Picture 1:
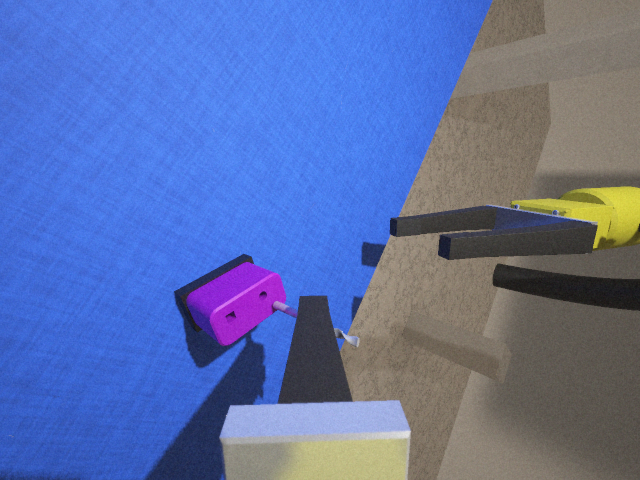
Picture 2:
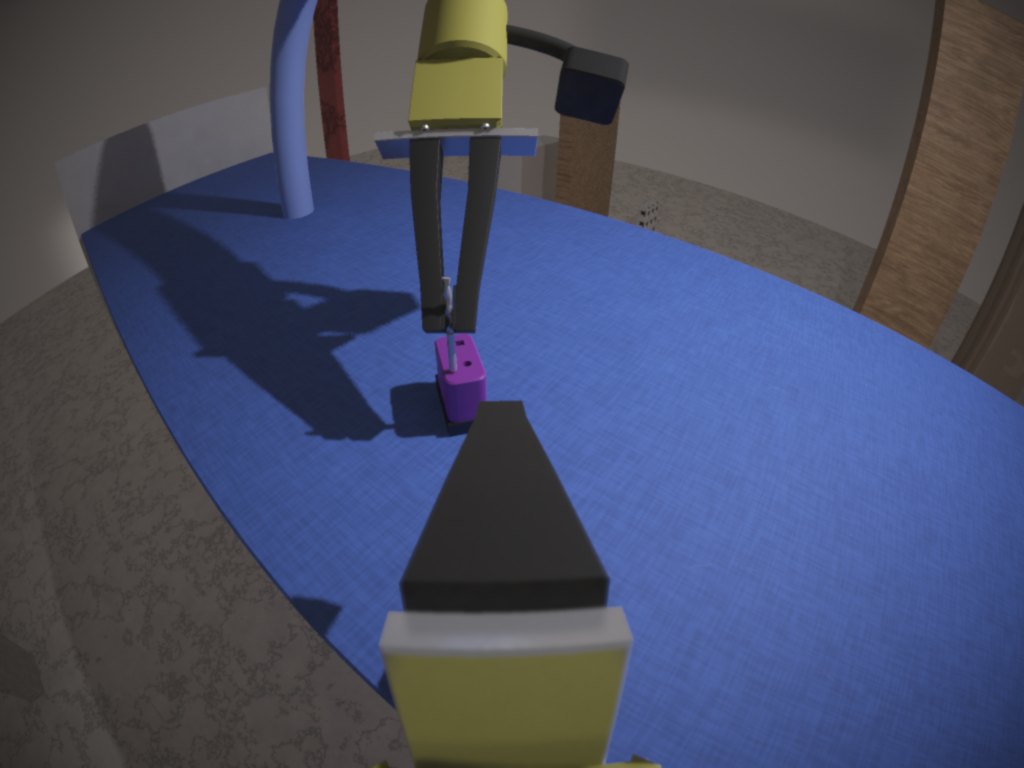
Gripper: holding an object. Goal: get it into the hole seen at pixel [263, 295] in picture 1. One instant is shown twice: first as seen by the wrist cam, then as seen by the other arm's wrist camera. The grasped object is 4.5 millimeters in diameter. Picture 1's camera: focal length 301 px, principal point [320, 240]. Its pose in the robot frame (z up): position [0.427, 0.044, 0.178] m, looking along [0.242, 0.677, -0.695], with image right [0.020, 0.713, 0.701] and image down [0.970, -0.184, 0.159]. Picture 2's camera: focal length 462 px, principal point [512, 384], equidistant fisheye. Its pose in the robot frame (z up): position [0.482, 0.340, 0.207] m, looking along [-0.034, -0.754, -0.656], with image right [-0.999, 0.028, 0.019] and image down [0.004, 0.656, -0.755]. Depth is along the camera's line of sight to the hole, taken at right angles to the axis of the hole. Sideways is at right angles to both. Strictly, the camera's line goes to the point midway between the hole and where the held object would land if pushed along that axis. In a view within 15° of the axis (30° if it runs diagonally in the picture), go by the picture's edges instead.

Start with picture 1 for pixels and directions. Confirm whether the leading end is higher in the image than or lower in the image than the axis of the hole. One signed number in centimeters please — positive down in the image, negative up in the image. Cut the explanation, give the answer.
0.11
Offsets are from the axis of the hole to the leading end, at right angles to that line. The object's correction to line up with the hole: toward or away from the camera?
Toward
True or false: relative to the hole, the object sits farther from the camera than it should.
True
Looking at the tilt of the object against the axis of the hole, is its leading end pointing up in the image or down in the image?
Down
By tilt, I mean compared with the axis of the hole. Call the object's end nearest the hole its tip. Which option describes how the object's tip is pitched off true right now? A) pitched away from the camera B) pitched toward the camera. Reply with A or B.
B
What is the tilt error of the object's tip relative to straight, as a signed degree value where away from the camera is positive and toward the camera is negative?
-2°
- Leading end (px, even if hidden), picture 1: [275, 304]
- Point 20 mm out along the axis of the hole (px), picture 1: [284, 306]
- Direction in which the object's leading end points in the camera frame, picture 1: [-0.73, -0.15, 0.67]
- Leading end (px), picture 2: [453, 369]
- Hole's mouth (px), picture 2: [467, 363]
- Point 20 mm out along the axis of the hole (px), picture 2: [465, 335]
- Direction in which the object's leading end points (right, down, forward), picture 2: [-0.02, 0.73, 0.69]
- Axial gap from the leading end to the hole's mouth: 0.14 cm
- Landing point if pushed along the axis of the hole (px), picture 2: [453, 371]
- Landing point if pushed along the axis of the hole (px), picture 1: [274, 303]
